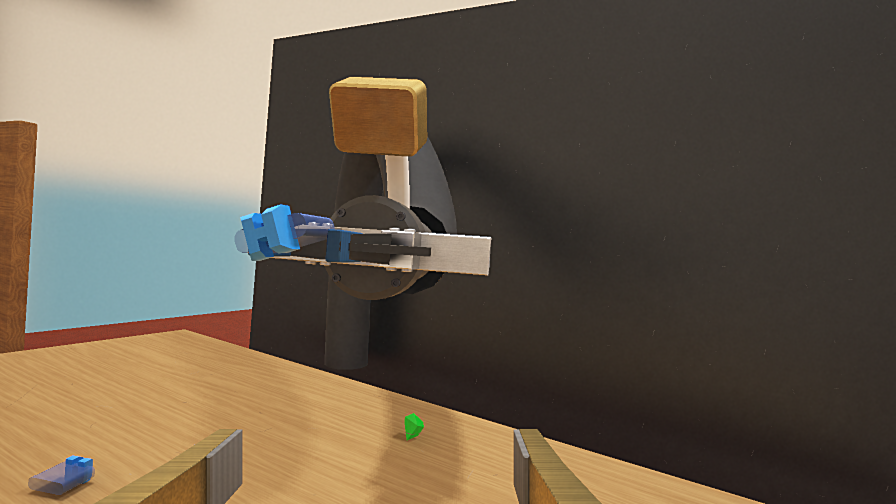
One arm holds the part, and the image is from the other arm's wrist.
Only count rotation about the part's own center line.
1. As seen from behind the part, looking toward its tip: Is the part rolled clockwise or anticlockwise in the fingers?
clockwise
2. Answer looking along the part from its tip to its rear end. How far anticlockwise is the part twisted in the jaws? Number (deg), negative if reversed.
19.5
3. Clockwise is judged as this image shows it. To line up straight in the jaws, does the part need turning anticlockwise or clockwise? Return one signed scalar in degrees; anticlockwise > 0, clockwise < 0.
-19.5
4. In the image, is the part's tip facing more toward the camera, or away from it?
toward
